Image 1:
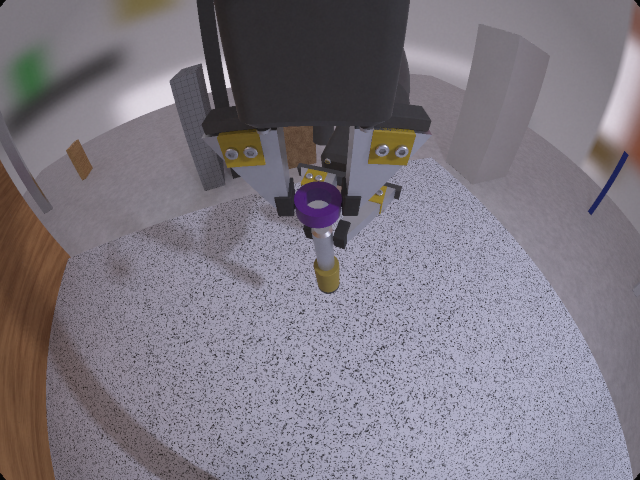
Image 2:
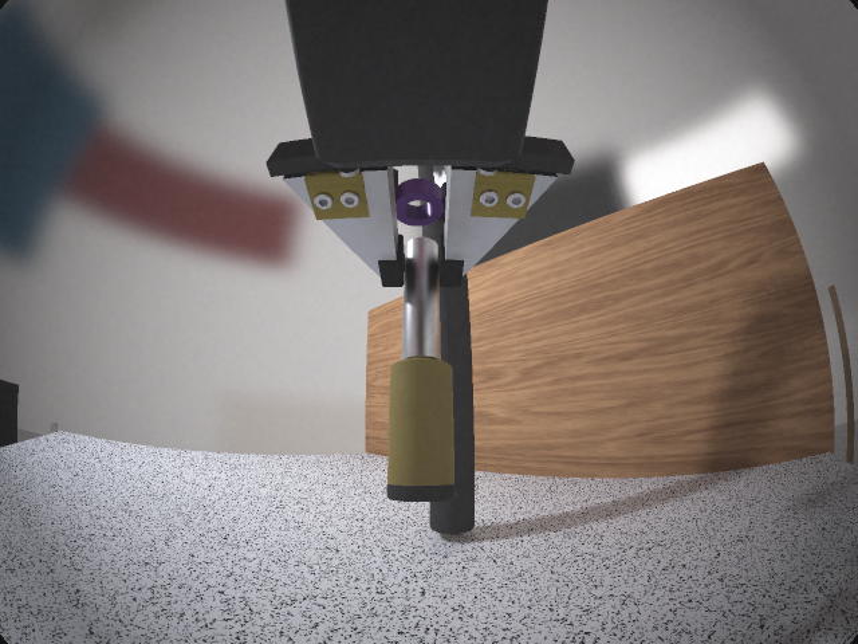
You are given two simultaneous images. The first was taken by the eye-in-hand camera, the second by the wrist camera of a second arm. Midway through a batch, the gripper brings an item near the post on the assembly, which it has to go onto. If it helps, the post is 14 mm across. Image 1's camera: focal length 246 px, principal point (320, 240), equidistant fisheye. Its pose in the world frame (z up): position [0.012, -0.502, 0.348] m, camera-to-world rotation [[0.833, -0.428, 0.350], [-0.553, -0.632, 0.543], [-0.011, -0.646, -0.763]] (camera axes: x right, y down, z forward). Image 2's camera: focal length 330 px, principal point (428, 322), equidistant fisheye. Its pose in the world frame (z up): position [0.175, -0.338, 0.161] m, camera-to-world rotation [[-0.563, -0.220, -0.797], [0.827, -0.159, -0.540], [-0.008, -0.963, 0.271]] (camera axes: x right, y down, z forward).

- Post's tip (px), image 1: (321, 227)
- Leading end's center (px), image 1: (318, 210)
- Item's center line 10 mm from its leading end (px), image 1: (317, 198)
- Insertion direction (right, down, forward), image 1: [0.08, 0.52, 0.85]
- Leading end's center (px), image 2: (418, 210)
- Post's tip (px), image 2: (421, 244)
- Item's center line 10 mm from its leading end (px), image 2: (417, 196)
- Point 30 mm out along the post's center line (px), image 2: (422, 196)
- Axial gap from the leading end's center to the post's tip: 25.6 mm
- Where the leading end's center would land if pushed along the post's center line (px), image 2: (417, 251)
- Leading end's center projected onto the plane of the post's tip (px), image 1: (321, 234)

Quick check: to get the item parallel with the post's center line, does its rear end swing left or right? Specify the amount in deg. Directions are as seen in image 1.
4° left

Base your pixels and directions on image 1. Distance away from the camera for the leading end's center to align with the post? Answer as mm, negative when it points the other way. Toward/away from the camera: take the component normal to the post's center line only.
5.4
